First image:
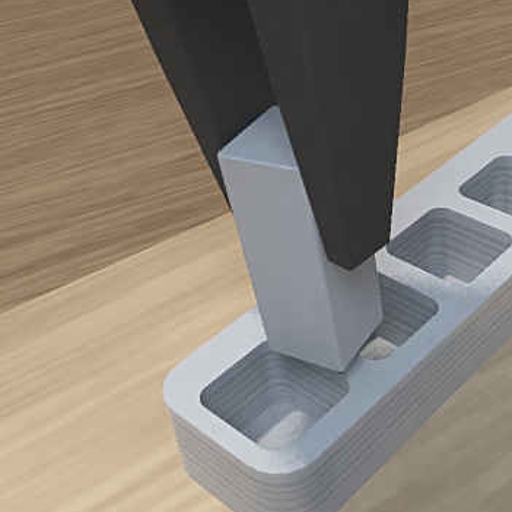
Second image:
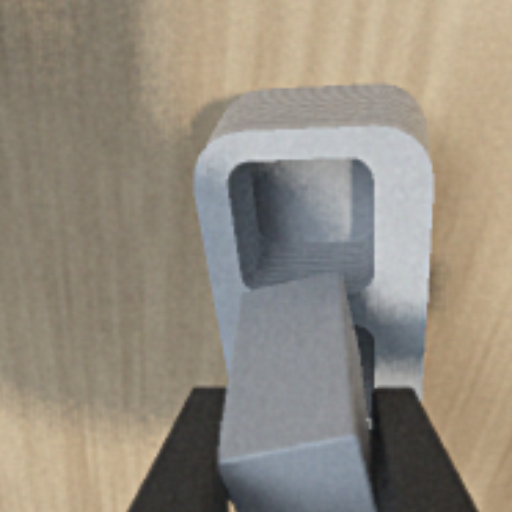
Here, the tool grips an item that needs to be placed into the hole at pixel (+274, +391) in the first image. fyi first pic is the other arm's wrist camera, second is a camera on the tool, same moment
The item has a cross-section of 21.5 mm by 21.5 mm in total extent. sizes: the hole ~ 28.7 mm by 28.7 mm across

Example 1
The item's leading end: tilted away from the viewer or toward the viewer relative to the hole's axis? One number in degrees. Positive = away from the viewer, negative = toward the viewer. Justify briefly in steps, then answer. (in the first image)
If it were straight, the item would be seen about 46° from end-on
It's seen about 49° from end-on
Its tail end leans 49 - 46 = 3° away from the viewer, so its leading end points toward the viewer
Answer: -3

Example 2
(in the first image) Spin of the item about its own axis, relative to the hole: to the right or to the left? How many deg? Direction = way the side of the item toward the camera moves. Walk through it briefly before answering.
Across its leading end, its midline runs from (292, 323) to (362, 344)
Matched to the hole, that would run from (296, 319) to (358, 348)
So it's rolled about 10° to the right
Answer: Right, 10°

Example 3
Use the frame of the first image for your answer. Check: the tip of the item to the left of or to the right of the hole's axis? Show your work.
Leading end at (326, 333), hole at (274, 391)
Gap along the axis ≈ 6.1 mm
Pushed straight in, it lands at (327, 351)
Its miss has a component of 56.6 px to the right
Scale that way ≈ 4.03 px/mm
Offset = 56.6 / 4.03 = 14.0 mm
Answer: Right

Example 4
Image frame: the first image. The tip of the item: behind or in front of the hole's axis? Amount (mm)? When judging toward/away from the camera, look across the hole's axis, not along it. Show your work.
The first image: leading end at (326, 333), hole at (274, 391)
The second image: leading end at (302, 325), hole at (303, 231)
Let g be the gap along the axis, d the offset away from the first image's camera, and s the offset to the right in the first image
s ≈ 14.1 mm
In the first image it looks 12.5 mm out along the axis: 0.68 g + 0.74 d - 0.04 s = 12.5
In the second image it looks 4.0 mm across the axis (right is positive): 0.88 d - 0.47 s = 4.0
Solving: g = 6.1 mm, d = 12.1 mm
Answer: Behind, 12.1 mm

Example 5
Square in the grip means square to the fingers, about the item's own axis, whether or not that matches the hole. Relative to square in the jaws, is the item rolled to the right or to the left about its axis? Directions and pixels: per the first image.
Right

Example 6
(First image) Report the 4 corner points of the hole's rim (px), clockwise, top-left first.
(191, 398), (272, 333), (358, 384), (276, 458)

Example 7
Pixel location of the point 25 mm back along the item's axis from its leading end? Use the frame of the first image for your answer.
(310, 252)

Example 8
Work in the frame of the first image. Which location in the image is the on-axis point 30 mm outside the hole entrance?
(262, 297)

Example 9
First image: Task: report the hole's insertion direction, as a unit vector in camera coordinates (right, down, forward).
[0.07, 0.71, 0.70]

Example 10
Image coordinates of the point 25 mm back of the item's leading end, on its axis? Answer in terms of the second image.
(302, 391)

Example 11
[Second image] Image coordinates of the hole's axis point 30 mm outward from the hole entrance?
(287, 308)

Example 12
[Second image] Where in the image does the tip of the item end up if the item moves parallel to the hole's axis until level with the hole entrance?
(304, 310)

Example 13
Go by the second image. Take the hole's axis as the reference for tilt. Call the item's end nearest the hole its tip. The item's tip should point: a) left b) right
b

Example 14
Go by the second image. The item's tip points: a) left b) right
a
